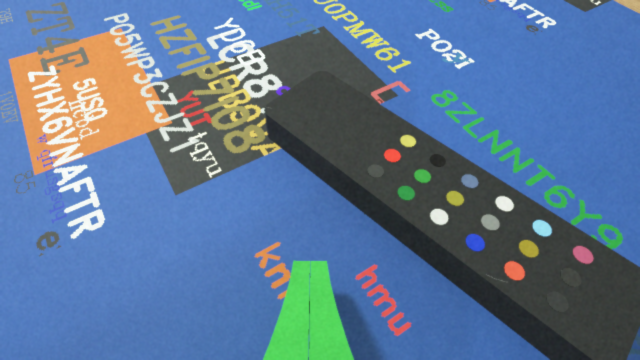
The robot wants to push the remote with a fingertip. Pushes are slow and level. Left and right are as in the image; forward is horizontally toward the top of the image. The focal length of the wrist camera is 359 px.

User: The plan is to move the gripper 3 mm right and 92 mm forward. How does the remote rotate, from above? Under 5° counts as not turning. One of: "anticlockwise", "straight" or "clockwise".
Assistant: clockwise

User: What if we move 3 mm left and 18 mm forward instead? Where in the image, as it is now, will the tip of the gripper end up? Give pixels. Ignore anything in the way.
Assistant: [303, 234]

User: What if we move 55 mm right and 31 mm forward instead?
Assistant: [437, 208]

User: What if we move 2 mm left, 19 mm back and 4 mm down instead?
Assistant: [303, 330]
